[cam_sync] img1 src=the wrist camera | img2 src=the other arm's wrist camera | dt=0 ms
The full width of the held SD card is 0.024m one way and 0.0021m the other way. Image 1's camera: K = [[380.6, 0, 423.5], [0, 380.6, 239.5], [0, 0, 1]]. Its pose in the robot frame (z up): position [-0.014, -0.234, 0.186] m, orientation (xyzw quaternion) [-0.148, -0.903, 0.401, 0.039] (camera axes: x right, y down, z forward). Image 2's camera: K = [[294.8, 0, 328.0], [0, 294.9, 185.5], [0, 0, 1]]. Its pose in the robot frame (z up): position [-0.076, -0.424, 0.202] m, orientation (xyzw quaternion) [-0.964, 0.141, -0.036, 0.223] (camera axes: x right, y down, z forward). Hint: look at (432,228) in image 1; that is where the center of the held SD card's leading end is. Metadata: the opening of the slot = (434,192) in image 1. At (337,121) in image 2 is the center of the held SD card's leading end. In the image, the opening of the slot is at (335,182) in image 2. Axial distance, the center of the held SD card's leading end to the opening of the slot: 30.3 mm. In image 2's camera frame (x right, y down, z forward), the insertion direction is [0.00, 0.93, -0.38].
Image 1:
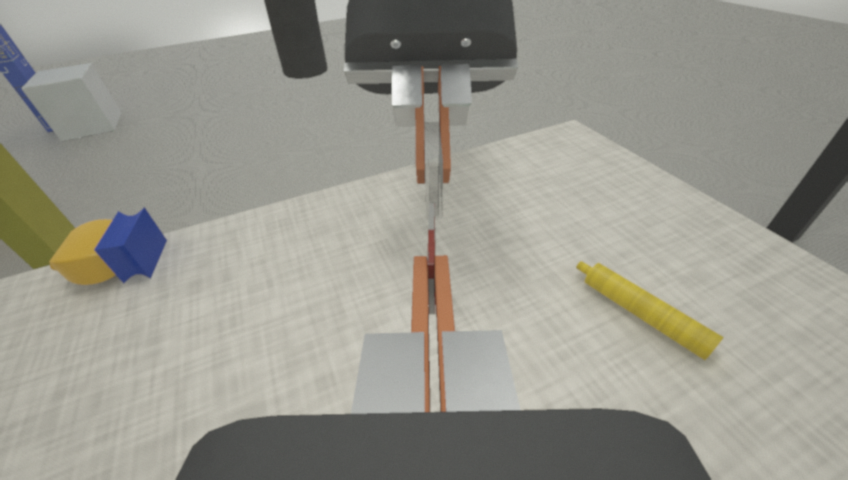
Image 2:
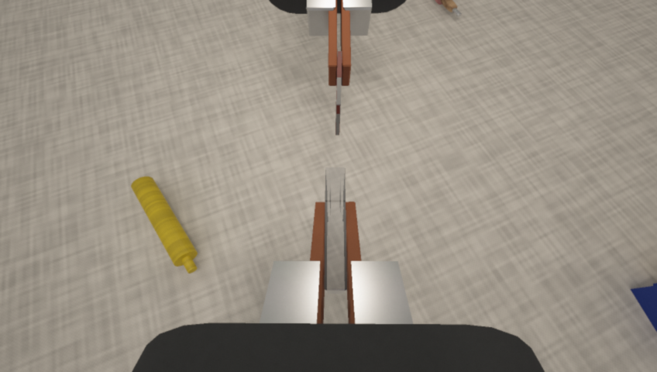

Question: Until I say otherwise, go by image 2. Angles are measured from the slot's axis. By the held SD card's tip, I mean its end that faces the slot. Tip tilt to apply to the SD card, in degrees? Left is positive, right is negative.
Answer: -1.9°
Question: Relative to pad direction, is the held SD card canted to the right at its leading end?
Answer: No
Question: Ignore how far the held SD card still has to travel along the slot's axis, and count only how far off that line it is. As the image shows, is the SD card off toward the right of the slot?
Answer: Yes
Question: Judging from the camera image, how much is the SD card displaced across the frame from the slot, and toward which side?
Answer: 1.4 mm toward the right
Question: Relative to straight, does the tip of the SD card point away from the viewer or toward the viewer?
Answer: toward
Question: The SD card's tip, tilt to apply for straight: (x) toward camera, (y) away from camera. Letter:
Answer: y
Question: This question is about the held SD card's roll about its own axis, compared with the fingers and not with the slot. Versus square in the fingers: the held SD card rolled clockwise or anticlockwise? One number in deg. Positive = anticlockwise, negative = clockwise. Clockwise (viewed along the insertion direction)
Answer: 0.0
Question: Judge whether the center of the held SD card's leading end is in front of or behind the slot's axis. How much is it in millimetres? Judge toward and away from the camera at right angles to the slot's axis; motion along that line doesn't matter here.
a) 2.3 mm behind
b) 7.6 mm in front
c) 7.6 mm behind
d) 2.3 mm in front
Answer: d
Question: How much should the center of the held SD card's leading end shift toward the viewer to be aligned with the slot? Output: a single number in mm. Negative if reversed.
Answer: -2.3
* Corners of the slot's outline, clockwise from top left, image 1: (428,166), (439,166), (438,216), (429,216)
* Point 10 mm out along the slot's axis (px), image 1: (434,204)
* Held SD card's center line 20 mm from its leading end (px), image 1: (431,265)
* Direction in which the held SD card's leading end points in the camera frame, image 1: [0.03, -0.64, 0.76]
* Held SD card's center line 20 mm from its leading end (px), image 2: (338,88)
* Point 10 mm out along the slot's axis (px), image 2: (335,161)
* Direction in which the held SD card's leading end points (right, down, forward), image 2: [-0.04, 0.92, -0.40]
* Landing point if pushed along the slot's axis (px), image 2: (338,180)
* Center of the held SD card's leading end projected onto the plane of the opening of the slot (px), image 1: (431,188)
